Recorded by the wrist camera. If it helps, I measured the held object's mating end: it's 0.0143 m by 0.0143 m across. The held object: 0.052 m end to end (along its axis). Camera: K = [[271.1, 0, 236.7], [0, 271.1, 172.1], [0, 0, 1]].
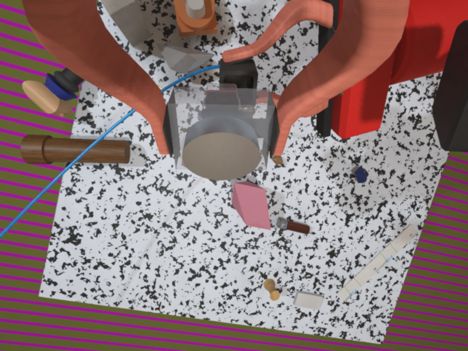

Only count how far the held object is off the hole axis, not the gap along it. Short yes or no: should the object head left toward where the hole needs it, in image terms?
No
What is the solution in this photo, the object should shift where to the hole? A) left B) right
B
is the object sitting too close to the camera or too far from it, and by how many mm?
too close to the camera, 4 mm
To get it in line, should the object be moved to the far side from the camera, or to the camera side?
To the far side from the camera, 4 mm.
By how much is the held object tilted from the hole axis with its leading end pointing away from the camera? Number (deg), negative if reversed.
0
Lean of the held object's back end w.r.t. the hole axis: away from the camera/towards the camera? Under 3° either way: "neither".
neither
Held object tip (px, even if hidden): (221, 97)
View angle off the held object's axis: 23°
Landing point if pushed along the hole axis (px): (221, 83)
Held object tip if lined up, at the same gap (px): (239, 103)
